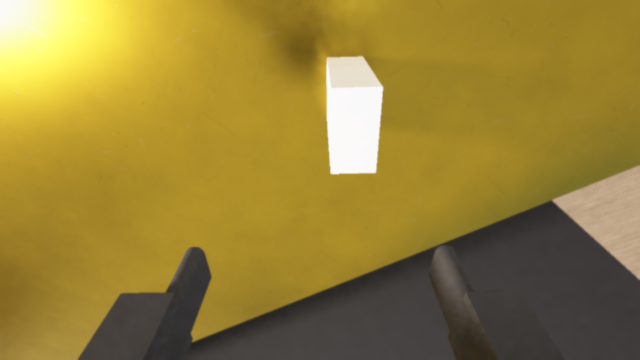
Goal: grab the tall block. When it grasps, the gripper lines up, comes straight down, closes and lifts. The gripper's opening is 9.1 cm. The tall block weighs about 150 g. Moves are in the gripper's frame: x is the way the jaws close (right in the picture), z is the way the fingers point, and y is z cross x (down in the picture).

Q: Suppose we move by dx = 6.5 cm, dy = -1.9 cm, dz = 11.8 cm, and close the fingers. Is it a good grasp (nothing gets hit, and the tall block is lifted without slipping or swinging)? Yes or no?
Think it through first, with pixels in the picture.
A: Open fingertips: (346, 115) and (474, 115)
Their height above the table: 6.7 cm
Way in: a finger hits the tall block at (345, 118).
Answer: No

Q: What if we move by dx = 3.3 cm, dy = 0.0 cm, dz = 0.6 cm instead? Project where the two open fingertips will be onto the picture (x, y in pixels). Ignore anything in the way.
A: (290, 249) and (501, 248)

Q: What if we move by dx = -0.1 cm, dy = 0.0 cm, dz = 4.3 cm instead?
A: (232, 200) and (403, 199)

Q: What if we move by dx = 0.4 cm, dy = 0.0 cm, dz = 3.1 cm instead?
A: (236, 214) and (419, 213)

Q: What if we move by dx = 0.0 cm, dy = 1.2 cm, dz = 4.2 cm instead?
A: (237, 218) and (402, 217)

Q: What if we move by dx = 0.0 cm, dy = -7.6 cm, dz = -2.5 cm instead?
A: (100, 96) and (537, 94)

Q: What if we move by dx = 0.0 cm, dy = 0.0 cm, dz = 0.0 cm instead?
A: (209, 261) and (430, 260)

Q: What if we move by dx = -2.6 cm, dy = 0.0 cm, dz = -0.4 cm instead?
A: (143, 268) and (369, 267)

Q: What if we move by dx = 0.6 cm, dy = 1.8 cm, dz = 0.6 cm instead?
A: (233, 279) and (430, 278)
